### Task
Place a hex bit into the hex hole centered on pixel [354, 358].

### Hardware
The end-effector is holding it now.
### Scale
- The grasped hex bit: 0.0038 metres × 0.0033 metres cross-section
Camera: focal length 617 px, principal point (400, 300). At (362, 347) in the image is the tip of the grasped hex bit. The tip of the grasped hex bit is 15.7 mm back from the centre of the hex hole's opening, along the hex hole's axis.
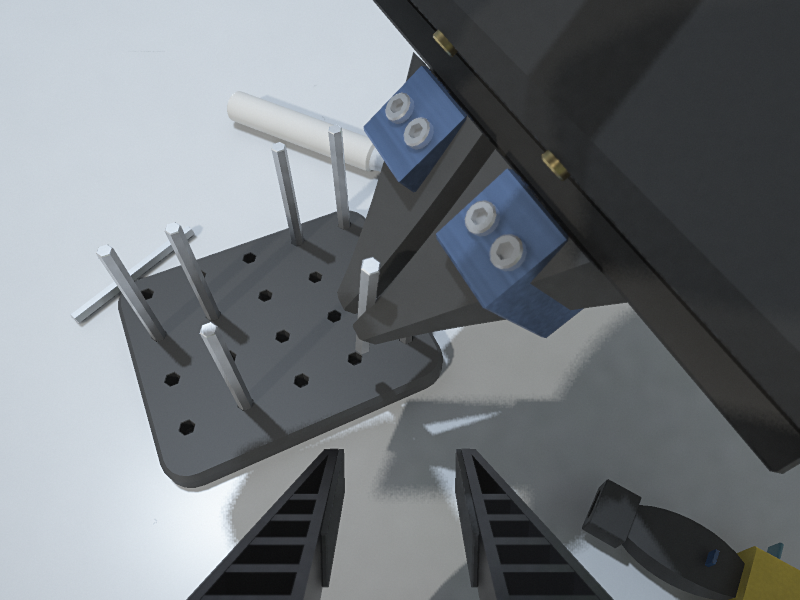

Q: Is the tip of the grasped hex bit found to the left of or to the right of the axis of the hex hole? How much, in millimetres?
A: 2 mm right
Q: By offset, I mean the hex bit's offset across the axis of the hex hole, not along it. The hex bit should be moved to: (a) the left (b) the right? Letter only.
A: a
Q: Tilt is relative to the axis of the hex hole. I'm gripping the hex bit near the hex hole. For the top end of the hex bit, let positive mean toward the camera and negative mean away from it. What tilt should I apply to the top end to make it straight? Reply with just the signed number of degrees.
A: -8
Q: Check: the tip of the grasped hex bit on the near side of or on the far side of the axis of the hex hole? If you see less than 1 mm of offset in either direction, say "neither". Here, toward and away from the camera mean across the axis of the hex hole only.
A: Near side
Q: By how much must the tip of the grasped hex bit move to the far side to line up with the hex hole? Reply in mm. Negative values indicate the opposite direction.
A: 5
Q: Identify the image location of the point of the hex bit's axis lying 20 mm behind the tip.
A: (365, 314)
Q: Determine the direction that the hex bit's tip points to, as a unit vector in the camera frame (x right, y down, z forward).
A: [-0.09, 0.41, 0.91]
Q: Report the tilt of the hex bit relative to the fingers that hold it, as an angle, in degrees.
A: 53
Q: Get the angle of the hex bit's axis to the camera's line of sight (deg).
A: 20
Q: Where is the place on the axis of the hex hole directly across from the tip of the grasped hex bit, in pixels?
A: (351, 329)
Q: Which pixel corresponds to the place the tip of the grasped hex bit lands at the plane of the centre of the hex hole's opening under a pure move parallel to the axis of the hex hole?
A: (364, 375)
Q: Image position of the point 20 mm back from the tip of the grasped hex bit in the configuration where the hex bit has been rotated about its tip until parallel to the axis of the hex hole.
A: (358, 302)
